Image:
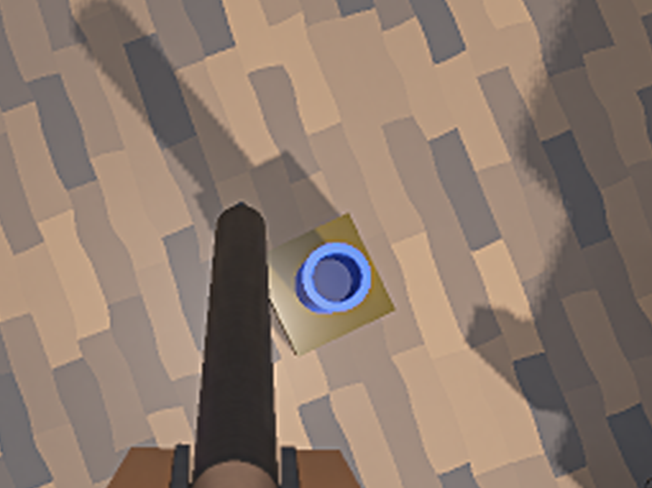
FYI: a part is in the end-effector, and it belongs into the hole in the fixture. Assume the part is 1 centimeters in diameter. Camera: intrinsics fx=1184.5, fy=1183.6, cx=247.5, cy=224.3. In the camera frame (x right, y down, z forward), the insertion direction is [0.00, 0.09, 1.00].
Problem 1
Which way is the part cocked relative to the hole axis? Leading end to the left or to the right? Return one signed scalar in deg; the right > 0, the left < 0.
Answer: 0.0
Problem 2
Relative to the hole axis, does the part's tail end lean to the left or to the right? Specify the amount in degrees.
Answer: 0.0°
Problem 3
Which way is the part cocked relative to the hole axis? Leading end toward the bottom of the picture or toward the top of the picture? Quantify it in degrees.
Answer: Up, 20.8°
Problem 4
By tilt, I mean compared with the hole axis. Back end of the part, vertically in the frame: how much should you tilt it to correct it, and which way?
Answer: 20.8°, up
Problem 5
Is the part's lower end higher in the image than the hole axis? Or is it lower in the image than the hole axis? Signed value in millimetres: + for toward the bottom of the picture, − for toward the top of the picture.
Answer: -15.7
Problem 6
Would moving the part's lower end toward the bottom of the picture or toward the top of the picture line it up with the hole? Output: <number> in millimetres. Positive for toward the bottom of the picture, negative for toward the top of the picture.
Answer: 15.7
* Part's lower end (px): [241, 203]
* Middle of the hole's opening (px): [336, 277]
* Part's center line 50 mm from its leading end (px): [239, 276]
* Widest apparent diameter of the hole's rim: 49 px
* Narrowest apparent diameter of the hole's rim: 48 px
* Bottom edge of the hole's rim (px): [337, 301]
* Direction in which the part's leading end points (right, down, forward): [0.00, -0.27, 0.96]
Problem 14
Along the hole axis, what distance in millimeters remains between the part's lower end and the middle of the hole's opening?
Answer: Hard to tell from nearly end-on: about 0 to 17 mm. A side view would settle it.
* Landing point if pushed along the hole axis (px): [241, 205]
